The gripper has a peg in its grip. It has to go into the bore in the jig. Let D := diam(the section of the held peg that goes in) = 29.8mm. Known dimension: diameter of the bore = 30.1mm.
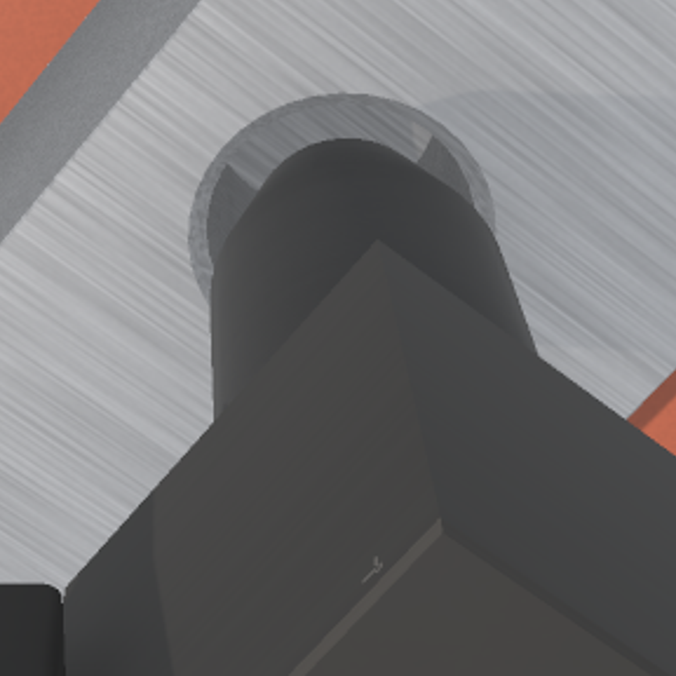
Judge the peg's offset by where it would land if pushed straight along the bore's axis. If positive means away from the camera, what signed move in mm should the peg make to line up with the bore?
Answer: +3.1 mm
